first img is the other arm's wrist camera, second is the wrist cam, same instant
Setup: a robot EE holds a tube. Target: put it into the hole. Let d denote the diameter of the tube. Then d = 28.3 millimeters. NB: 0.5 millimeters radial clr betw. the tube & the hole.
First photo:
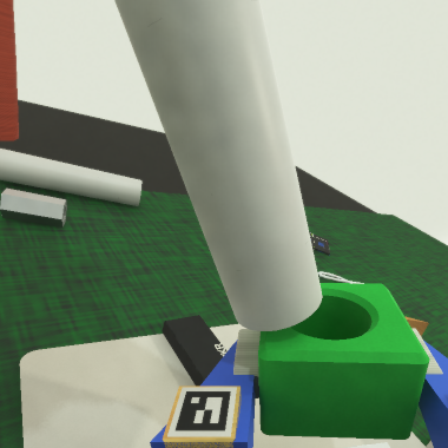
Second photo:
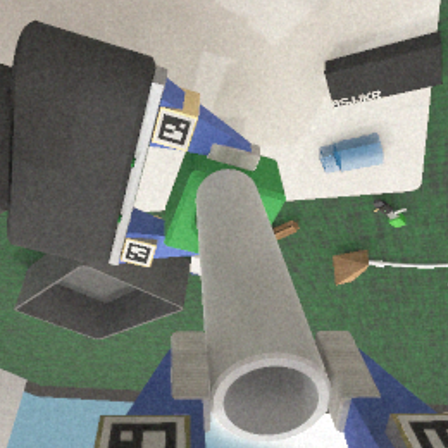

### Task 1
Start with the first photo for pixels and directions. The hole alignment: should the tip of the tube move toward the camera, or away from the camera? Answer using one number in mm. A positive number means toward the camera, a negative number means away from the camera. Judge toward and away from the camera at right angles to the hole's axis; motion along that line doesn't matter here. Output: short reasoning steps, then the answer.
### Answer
The first photo: tip at (277, 302), hole at (327, 310)
The second photo: tip at (227, 199), hole at (224, 221)
Let g be the gap along the axis, d the offset away from the first photo's camera, and s the offset to the right in the first photo
s ≈ -16.3 mm
In the first photo it looks 1.2 mm out along the axis: 0.86 g + 0.51 d + 0.04 s = 1.2
In the second photo it looks 1.9 mm across the axis (right is positive): 0.87 d - 0.49 s = 1.9
Solving: g = 6.3 mm, d = -7.0 mm
Final answer: -7.0
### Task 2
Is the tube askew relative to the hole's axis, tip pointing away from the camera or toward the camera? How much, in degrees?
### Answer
away, 5°
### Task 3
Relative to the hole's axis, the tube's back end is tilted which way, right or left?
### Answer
left
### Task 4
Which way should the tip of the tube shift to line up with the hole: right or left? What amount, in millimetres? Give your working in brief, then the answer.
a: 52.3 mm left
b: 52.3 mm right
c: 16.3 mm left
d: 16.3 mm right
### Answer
Tip at (277, 302), hole at (327, 310)
Gap along the axis ≈ 6.3 mm
Pushed straight in, it lands at (277, 319)
Its miss has a component of 49.5 px left
Scale that way ≈ 3.03 px/mm
Offset = 49.5 / 3.03 = 16.3 mm
Final answer: d
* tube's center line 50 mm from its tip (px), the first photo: (228, 135)
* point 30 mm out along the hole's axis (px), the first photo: (334, 224)
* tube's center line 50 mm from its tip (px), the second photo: (238, 252)
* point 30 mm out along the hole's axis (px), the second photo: (228, 264)
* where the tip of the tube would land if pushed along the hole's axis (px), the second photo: (226, 191)
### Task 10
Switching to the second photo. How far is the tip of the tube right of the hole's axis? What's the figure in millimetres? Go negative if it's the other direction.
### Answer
2.0
